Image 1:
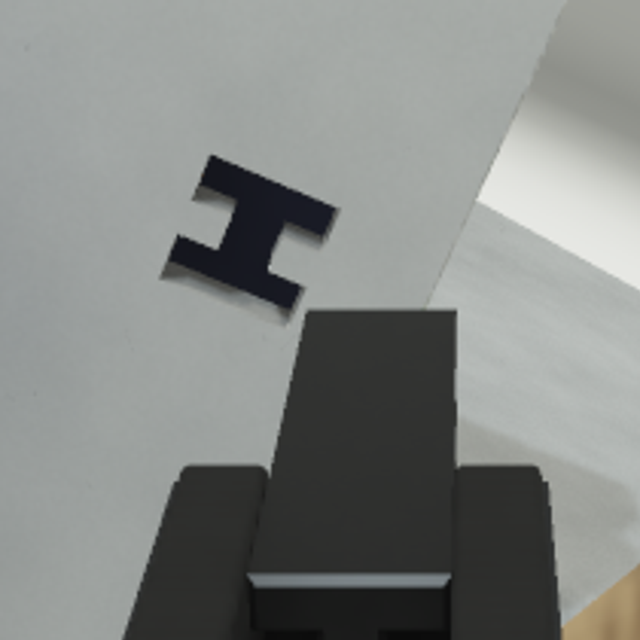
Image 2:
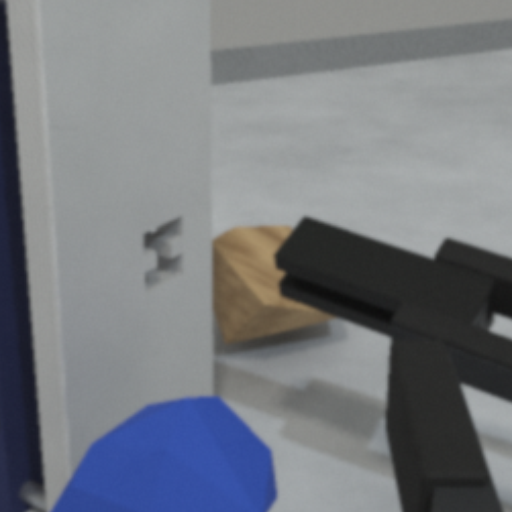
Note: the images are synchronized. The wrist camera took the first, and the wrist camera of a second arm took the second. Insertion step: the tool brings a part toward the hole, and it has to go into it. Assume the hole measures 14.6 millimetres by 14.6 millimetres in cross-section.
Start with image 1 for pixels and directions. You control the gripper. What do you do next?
Swing the part's tail end 6° nearer to the camera, pivoting on its leading end. Roll it 25° clockwise, as seen from its tail end. Shift the part 14.7 mm to the left and 4.1 mm nearer to the camera. Then slide it straight in.

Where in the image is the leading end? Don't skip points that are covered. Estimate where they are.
(383, 375)

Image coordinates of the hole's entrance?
(249, 244)

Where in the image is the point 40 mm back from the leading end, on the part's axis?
(357, 610)

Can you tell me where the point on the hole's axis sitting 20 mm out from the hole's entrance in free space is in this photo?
(234, 298)

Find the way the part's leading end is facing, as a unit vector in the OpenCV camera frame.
[0.00, -0.42, 0.91]

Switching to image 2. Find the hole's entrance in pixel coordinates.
(164, 254)

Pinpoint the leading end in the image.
(290, 255)

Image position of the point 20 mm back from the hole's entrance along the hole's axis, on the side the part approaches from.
(238, 273)

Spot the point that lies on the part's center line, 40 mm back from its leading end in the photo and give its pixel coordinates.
(452, 313)

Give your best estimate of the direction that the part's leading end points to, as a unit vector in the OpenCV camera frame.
[-0.85, -0.31, 0.43]

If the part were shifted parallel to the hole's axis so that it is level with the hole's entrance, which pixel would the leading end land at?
(201, 234)

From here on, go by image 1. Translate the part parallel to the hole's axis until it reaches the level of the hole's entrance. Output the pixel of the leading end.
(383, 300)
